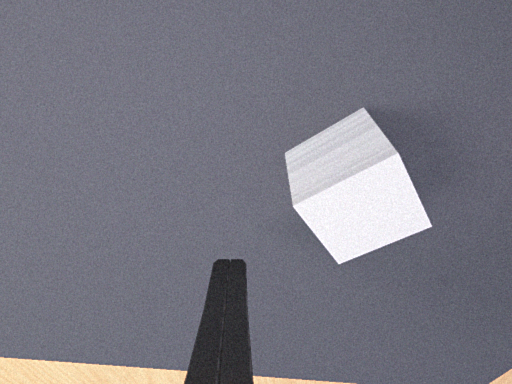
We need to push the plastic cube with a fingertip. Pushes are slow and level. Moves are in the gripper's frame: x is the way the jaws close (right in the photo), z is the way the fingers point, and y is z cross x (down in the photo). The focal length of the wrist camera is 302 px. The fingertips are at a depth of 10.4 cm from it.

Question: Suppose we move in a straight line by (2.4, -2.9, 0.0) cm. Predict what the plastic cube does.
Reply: It slides, and turns clockwise by about 20° (seen from above).

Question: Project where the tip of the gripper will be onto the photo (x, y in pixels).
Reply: (310, 194)

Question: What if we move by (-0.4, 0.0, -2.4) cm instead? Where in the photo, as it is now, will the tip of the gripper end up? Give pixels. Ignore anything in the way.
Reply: (210, 328)

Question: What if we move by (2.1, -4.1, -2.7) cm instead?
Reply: (321, 232)

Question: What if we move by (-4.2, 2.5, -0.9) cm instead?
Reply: (120, 325)
